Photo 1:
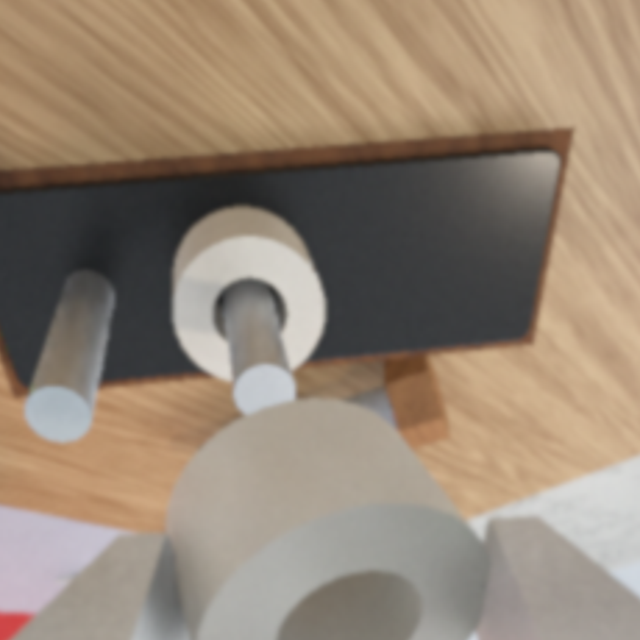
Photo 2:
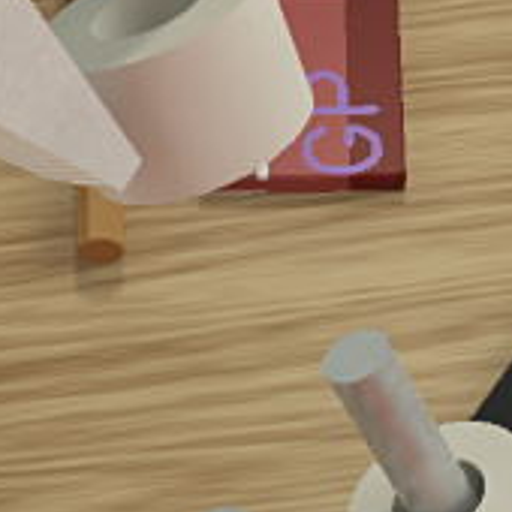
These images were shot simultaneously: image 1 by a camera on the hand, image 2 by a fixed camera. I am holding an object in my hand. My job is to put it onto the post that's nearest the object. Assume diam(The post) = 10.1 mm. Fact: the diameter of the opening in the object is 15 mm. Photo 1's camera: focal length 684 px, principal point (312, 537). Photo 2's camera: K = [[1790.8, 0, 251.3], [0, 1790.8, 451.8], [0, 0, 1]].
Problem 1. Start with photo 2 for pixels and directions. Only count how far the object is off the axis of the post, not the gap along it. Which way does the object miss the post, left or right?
left
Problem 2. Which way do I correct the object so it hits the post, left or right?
right
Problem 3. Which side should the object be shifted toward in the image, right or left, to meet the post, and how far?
Right, 3 mm
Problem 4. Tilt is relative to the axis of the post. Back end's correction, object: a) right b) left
b
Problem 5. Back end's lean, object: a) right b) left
a
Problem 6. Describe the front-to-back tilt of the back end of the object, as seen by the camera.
Leaning away from the camera
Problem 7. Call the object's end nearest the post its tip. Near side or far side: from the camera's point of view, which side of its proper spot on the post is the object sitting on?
Far side
